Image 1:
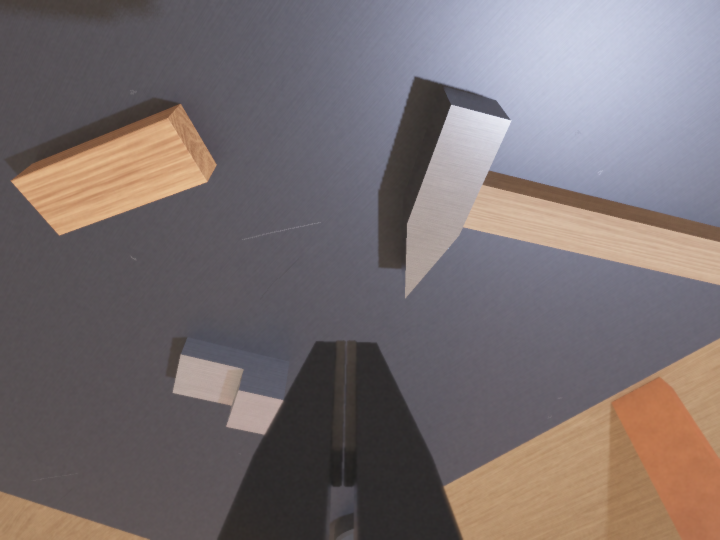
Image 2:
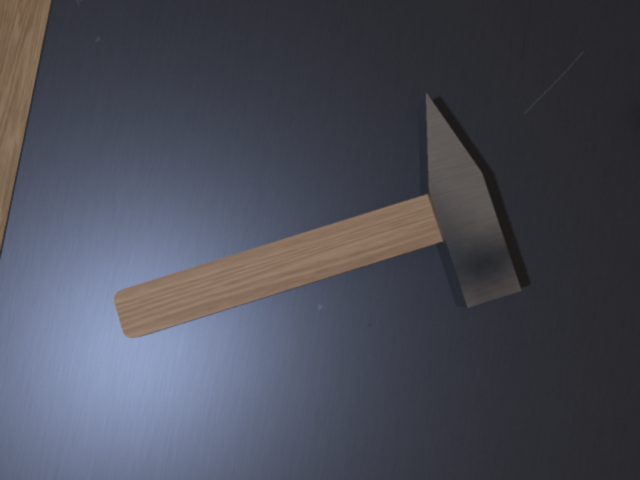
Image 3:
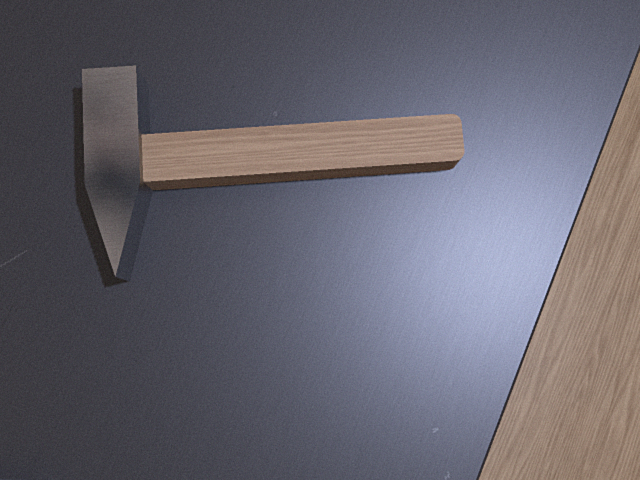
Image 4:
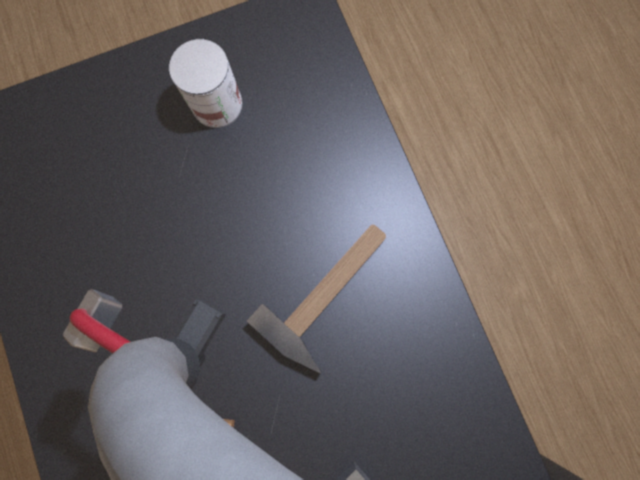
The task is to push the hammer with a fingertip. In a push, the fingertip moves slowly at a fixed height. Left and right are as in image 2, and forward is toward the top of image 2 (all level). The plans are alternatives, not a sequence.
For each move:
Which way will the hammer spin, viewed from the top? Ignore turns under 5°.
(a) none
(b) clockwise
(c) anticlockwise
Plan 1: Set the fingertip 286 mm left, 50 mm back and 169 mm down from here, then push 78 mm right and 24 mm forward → a
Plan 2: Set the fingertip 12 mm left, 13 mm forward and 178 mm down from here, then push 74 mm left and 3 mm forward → a
